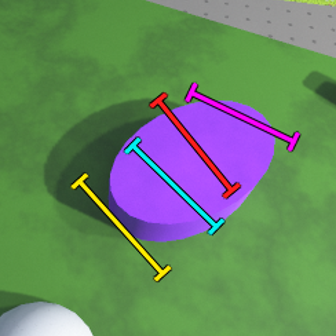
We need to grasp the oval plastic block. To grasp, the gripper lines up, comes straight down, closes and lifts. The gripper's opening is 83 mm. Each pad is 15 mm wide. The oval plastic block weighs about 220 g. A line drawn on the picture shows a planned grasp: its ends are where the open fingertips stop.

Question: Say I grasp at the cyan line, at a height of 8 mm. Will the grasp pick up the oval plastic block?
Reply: Yes
